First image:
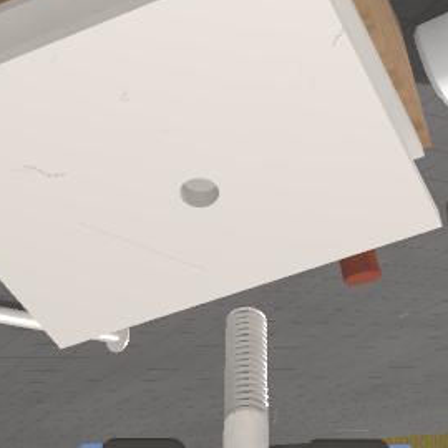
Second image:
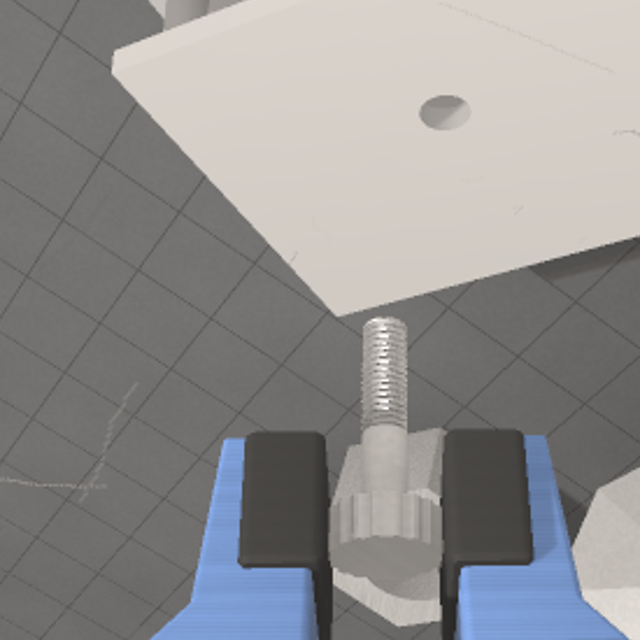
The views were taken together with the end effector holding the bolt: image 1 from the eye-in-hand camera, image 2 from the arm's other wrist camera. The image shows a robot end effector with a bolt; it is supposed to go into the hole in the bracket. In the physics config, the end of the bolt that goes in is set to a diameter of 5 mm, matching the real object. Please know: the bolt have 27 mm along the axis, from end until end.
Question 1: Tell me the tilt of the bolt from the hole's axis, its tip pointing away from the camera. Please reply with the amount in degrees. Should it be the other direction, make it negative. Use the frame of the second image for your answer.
-0.3
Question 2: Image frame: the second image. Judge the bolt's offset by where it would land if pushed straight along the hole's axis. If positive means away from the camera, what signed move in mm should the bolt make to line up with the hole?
-4.6 mm
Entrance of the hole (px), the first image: (199, 192)
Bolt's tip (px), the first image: (246, 319)
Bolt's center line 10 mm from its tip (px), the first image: (246, 396)
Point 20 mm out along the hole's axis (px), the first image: (191, 304)
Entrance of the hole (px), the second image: (445, 113)
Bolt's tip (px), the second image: (384, 328)
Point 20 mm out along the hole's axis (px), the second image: (450, 256)
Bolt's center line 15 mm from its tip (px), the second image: (385, 449)
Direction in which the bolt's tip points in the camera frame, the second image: [0.00, -0.90, 0.44]
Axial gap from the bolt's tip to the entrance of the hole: 26.0 mm
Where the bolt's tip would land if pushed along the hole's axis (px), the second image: (383, 141)
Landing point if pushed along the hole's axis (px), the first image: (247, 168)
